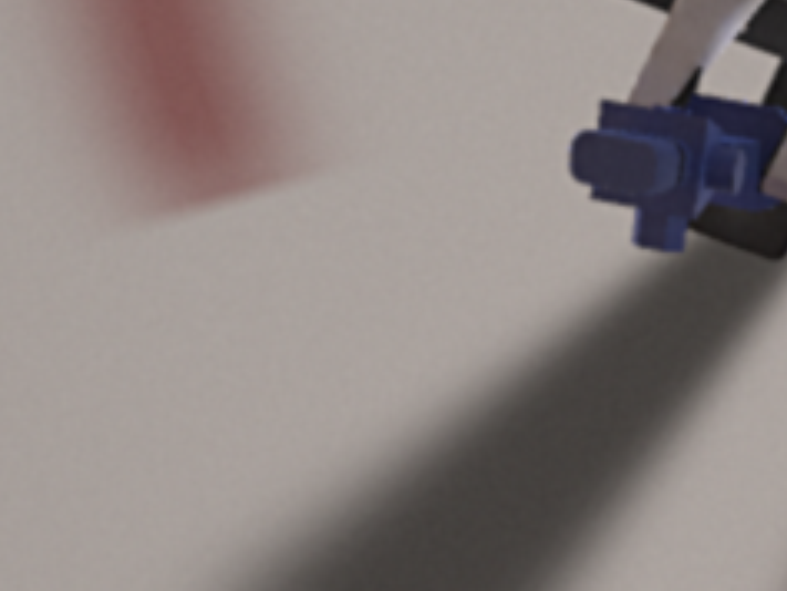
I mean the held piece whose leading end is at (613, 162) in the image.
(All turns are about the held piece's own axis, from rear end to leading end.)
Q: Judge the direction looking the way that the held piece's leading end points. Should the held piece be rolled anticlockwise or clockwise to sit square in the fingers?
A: Anticlockwise
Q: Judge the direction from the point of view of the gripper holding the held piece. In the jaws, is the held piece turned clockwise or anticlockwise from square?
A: Clockwise
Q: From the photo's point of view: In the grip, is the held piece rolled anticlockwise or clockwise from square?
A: Anticlockwise
